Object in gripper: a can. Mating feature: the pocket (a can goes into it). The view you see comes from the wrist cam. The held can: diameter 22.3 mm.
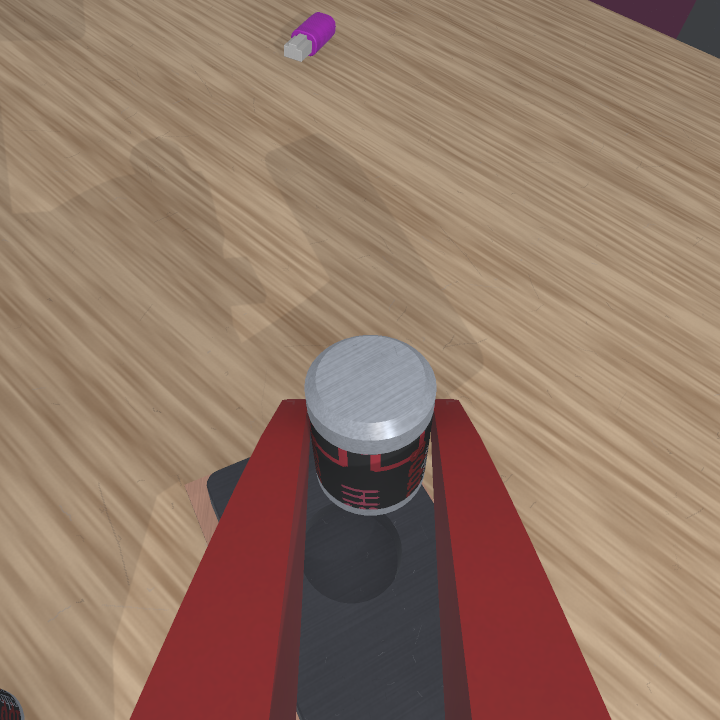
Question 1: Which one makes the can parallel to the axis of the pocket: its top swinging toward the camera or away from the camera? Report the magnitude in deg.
toward, 1 degree
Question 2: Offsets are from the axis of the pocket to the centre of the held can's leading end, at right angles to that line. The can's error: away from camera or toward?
Toward the camera.
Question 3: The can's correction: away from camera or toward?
Away from the camera.
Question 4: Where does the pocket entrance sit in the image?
[351, 549]
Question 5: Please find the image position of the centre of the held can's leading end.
[370, 469]
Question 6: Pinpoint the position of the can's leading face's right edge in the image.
[413, 478]
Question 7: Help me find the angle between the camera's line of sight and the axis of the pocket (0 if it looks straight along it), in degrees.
19 degrees
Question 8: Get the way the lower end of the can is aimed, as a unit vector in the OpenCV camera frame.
[0.00, 0.63, 0.77]
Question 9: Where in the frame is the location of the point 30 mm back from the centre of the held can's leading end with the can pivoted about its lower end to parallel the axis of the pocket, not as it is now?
[391, 390]
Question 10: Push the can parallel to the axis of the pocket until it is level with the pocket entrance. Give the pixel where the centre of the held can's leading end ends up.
[347, 557]
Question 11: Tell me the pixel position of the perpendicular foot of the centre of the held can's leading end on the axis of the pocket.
[375, 459]
